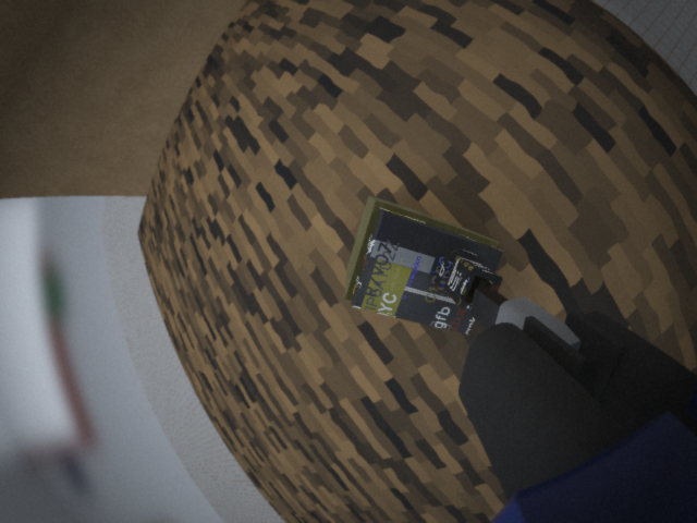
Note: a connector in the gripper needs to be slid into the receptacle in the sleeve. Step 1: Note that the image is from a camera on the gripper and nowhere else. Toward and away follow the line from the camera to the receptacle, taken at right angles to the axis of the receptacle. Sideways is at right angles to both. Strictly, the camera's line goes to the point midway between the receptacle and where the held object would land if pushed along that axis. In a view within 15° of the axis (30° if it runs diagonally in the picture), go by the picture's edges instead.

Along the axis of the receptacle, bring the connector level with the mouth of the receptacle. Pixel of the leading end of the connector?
x=477, y=294
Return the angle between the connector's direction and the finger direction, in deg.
12
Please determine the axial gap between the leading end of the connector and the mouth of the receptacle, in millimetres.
3.5
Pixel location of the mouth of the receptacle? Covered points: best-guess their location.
x=480, y=291
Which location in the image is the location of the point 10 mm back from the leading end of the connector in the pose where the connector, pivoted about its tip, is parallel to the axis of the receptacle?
x=498, y=315
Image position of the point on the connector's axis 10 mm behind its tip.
x=503, y=316
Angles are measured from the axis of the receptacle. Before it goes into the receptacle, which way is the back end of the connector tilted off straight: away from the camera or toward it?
The back end is tilted 11° away from the camera.
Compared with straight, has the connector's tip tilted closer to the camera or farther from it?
Closer to the camera.
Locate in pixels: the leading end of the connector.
x=482, y=299
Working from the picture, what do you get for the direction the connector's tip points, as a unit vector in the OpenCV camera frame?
[-0.19, -0.33, 0.93]
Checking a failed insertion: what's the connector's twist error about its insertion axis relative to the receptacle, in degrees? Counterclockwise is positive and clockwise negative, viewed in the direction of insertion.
16°
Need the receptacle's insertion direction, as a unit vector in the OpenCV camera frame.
[0.01, -0.28, 0.96]
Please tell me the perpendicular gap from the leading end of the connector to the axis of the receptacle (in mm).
1.4
